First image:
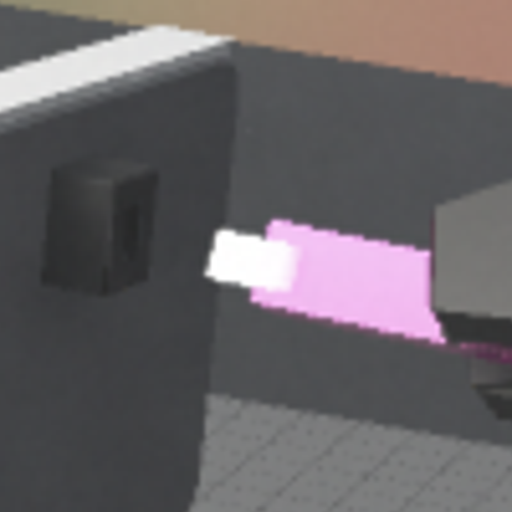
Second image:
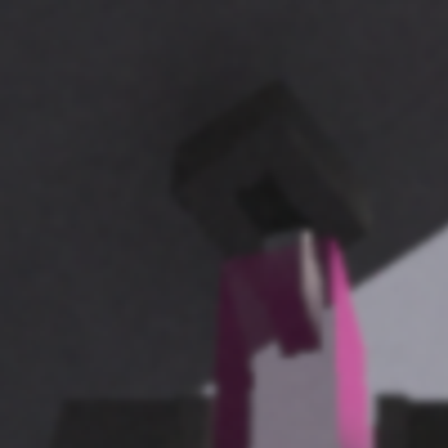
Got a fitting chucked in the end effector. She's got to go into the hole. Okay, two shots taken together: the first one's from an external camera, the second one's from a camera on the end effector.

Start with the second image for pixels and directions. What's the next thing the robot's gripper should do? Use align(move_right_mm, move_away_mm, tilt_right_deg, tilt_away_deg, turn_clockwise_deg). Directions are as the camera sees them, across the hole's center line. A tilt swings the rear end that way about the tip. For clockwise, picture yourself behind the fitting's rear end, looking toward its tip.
align(-1.6, 1.2, 0, 0, -21)

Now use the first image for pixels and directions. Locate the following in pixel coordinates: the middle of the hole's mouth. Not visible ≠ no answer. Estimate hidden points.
(132, 232)

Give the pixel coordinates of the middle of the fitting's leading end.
(217, 255)

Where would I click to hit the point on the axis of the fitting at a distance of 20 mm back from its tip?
(396, 293)

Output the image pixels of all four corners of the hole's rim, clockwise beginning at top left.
(127, 209), (142, 204), (137, 254), (122, 260)

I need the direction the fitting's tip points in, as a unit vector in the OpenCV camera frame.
[-0.90, -0.20, 0.38]

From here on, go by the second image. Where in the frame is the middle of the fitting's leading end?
(293, 261)

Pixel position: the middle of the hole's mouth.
(271, 212)

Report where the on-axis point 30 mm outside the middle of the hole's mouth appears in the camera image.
(270, 415)

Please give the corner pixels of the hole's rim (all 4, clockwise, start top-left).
(231, 198), (269, 173), (311, 226), (274, 250)

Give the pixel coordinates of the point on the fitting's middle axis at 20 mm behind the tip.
(292, 406)

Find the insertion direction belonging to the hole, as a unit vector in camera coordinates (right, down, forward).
[-0.03, -0.33, 0.94]

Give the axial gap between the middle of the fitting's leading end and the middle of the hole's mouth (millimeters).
11 mm

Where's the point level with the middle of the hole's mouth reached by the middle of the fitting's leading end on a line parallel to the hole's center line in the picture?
(292, 197)

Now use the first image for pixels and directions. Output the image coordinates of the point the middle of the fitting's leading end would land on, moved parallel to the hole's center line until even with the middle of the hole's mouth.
(124, 235)

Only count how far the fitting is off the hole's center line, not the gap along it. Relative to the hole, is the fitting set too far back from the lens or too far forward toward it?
Too far forward toward the lens, 2 mm.
